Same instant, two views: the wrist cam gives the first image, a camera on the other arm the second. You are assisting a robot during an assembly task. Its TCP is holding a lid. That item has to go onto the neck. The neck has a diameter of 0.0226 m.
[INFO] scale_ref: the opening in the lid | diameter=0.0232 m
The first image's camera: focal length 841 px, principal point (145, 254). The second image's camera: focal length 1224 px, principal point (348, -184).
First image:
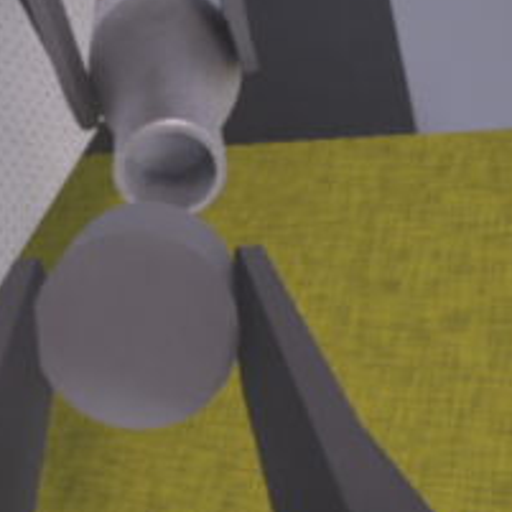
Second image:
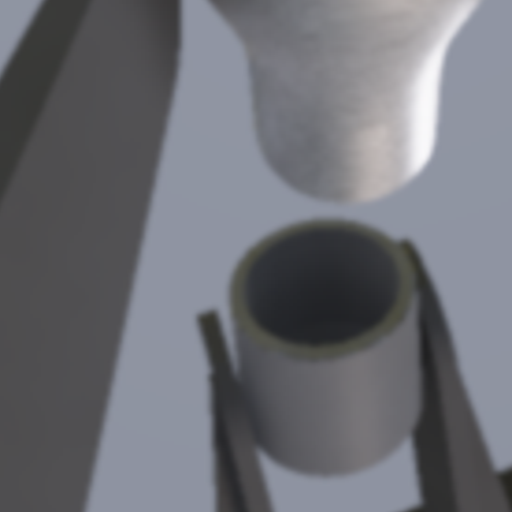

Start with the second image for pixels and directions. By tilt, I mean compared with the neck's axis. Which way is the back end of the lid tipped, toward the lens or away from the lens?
Toward the lens

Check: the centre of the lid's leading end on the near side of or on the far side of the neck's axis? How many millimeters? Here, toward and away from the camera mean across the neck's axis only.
near side, 3 mm
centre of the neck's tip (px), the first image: (169, 172)
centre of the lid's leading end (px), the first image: (148, 286)
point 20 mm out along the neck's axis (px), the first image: (173, 228)
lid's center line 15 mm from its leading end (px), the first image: (140, 315)
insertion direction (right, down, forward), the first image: [0.00, -0.58, 0.82]
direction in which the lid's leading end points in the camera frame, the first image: [0.09, -0.24, 0.97]
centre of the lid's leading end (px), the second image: (321, 283)
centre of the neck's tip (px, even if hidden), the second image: (344, 120)
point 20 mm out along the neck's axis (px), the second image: (345, 198)
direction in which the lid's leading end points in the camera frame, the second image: [-0.06, -0.91, -0.40]
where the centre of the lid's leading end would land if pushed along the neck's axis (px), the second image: (316, 145)
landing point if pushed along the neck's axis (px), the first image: (147, 165)

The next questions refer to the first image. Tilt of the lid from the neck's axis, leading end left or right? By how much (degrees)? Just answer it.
right, 4 deg
